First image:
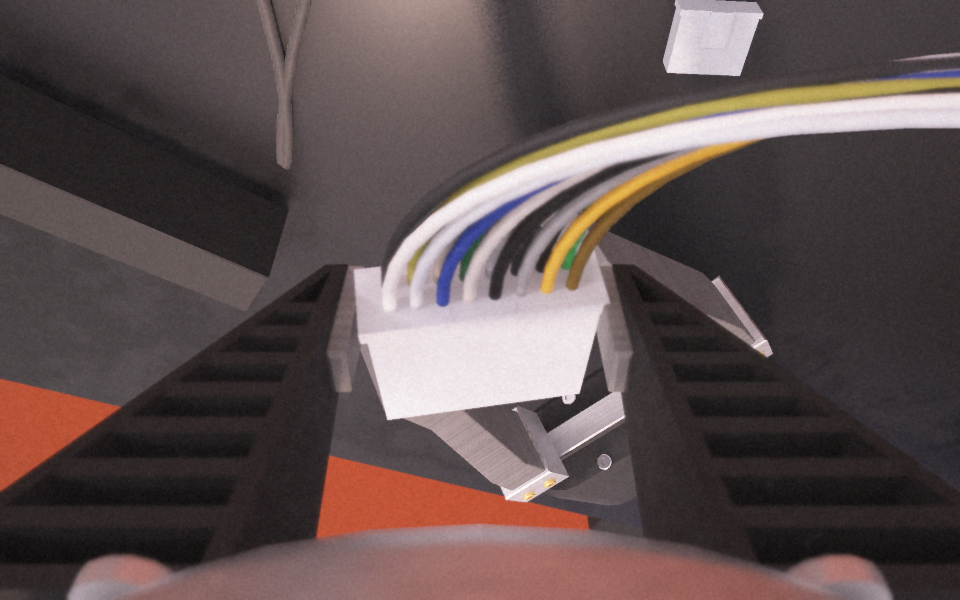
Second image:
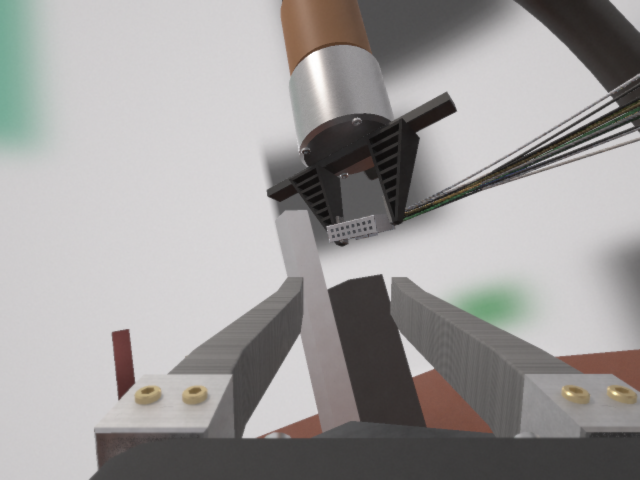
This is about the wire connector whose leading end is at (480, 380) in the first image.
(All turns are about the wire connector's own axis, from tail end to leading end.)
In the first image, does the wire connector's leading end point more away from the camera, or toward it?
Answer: away

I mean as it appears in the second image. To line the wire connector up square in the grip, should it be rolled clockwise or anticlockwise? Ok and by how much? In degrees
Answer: 9° anticlockwise

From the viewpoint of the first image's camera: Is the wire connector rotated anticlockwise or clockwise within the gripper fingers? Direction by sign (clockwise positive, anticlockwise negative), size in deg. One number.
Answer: -9

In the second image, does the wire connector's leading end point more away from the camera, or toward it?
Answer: toward

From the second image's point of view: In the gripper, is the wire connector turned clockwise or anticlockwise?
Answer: clockwise

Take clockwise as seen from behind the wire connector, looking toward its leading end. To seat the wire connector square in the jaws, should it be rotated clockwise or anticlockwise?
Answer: clockwise
